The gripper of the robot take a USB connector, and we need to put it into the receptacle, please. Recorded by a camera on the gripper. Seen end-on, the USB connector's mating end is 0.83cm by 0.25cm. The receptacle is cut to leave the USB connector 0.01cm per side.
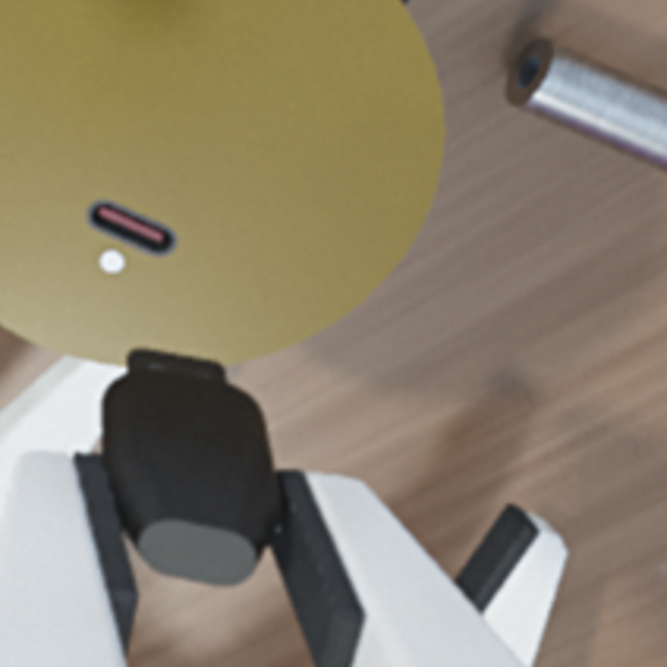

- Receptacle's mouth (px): [131, 228]
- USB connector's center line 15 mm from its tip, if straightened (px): [196, 477]
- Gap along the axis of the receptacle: 24 mm
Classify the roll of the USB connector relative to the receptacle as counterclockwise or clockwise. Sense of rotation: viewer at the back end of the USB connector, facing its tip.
Counterclockwise
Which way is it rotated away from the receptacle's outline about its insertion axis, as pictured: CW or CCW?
CCW
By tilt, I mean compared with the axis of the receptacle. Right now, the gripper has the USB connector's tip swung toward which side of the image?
Right
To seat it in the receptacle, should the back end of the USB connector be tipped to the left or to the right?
right
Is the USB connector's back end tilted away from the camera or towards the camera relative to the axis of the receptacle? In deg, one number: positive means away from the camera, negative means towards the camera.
-2
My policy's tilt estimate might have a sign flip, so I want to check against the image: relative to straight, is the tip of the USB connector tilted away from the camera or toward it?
The tip is tilted away from the camera.
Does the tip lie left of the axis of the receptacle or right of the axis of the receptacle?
Right
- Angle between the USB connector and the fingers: 10 degrees
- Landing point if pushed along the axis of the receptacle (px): [149, 225]
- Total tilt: 3 degrees
